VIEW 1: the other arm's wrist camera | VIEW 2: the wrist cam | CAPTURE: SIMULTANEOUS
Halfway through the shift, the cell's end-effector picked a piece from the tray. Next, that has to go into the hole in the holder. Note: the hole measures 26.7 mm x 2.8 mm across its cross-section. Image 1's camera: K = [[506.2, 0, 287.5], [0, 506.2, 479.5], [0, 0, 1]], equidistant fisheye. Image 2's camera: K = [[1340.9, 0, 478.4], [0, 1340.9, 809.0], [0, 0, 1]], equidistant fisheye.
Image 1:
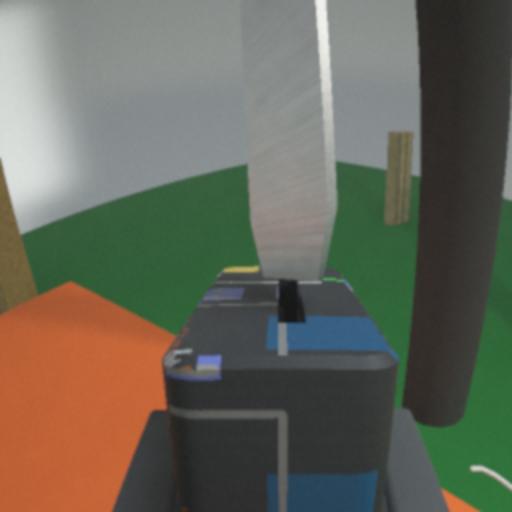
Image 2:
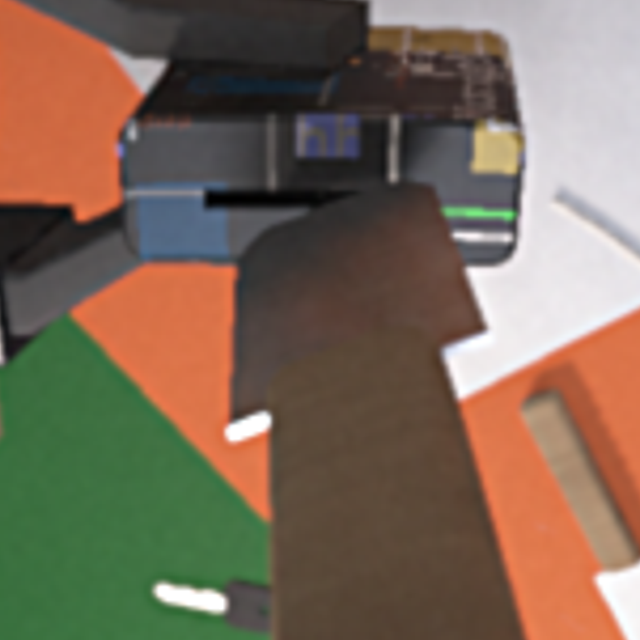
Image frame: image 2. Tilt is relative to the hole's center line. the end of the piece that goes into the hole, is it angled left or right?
left
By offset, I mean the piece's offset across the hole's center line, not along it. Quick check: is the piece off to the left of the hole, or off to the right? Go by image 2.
It's off to the right.
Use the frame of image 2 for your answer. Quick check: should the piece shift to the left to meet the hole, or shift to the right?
It should shift to the left.
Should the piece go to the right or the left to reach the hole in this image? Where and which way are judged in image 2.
The left
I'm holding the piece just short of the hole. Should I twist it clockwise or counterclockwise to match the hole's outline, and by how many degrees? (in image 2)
Clockwise, 21 degrees.
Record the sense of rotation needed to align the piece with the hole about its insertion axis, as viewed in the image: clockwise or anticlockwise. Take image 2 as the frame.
clockwise
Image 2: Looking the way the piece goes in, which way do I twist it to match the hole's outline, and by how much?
Clockwise, 21°
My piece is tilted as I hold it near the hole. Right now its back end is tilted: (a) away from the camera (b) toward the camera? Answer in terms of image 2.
b
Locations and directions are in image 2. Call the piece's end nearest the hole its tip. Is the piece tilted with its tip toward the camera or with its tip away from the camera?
It's tilted 4° with its tip away from the camera.
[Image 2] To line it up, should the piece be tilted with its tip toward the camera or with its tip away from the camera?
Tilt it 4° with its tip toward the camera.
